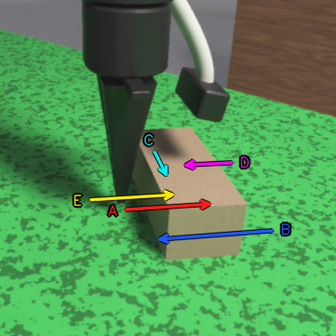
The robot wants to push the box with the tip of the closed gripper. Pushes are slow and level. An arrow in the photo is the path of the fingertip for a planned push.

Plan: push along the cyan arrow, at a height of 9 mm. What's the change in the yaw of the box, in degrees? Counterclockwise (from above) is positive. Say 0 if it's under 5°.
0

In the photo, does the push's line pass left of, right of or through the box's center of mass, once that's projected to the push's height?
Through it

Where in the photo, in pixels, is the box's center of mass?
[180, 185]

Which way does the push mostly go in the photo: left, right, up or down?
down

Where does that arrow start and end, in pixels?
From [154, 152] to [166, 174]
